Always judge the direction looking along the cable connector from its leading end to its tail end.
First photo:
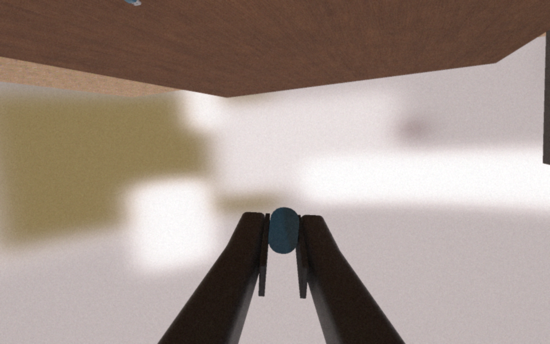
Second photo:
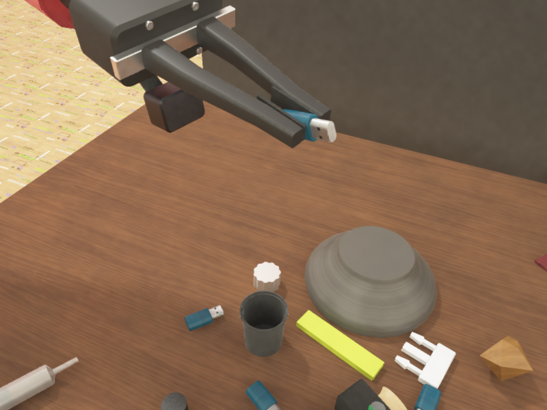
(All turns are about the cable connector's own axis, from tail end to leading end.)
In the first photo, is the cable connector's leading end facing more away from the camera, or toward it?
Away
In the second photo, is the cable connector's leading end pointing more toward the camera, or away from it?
Toward
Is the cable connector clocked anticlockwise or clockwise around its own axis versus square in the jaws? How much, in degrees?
Anticlockwise, 3°
